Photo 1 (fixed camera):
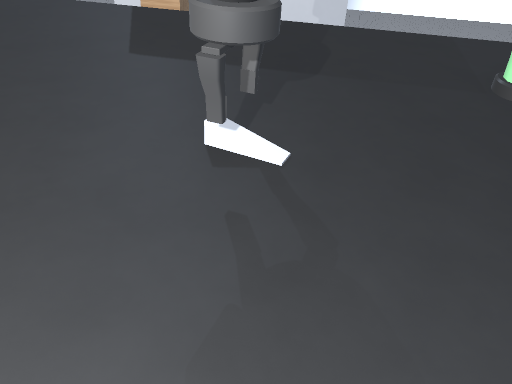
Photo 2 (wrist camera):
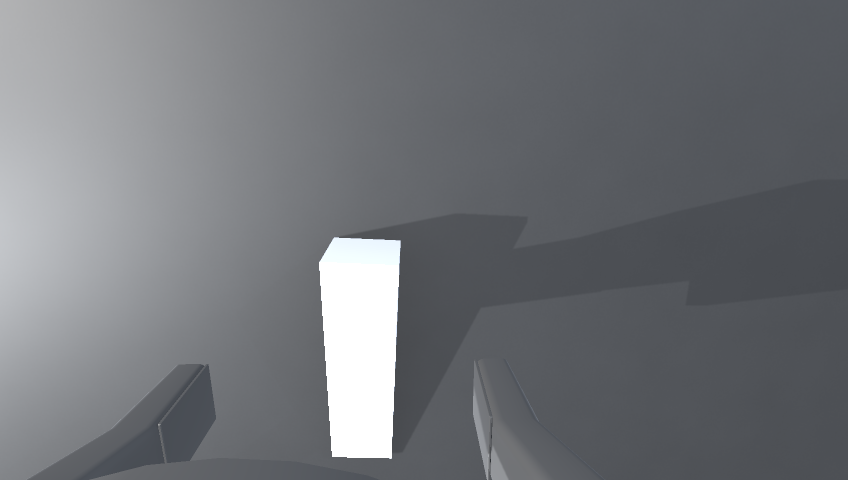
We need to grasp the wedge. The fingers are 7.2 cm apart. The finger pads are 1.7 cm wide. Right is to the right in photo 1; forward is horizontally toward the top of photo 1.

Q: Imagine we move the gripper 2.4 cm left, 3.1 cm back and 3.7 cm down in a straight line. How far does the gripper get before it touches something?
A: About 3.5 cm
